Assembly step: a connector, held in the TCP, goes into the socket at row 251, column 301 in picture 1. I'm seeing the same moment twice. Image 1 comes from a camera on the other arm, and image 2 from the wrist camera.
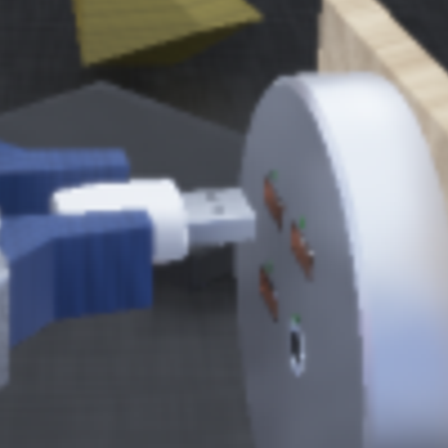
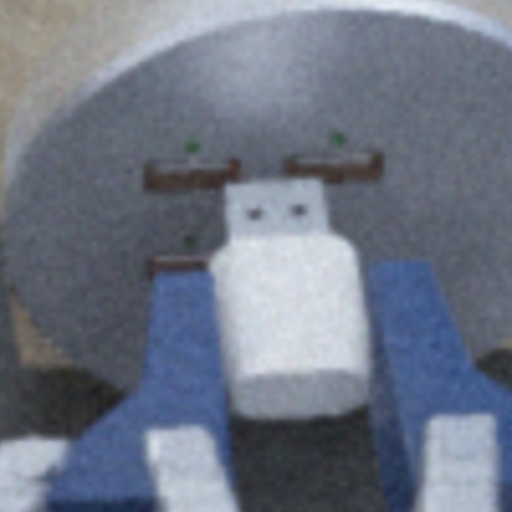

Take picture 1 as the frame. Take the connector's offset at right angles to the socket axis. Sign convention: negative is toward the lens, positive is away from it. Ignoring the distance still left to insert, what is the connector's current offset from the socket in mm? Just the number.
6.7
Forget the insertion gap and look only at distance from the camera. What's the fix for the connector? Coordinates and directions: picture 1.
Move it toward the camera.
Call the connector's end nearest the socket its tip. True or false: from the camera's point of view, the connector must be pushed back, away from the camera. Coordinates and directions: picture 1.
False
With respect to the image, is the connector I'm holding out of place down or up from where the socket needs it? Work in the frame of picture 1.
up
